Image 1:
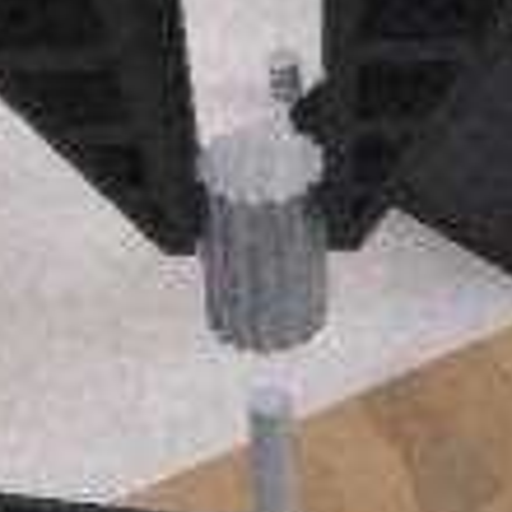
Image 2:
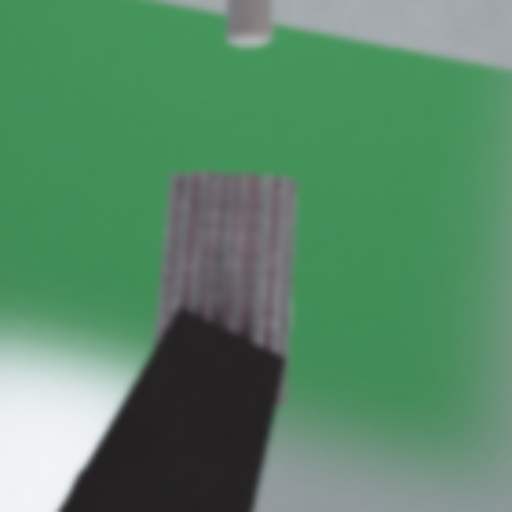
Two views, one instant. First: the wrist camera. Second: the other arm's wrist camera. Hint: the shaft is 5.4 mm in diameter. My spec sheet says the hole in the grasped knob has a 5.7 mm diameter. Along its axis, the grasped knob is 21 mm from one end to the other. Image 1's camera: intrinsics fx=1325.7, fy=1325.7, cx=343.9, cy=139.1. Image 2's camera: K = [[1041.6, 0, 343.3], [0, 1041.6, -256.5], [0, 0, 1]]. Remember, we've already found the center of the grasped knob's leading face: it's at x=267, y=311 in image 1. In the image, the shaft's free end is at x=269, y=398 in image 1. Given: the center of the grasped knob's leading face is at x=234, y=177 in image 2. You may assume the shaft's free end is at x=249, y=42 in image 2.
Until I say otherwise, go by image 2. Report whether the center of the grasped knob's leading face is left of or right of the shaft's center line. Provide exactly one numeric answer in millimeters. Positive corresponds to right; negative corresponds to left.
-1.4

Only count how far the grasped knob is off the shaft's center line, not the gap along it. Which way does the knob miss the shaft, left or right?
left
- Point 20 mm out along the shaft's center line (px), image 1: x=262, y=268
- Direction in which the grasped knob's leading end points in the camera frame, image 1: [0.00, 0.81, 0.58]
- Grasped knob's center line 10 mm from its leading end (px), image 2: x=226, y=277
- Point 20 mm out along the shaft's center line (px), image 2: x=245, y=228
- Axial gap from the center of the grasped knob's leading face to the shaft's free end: 14.8 mm
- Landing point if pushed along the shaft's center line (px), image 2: x=237, y=42
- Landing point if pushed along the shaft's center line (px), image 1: x=272, y=406
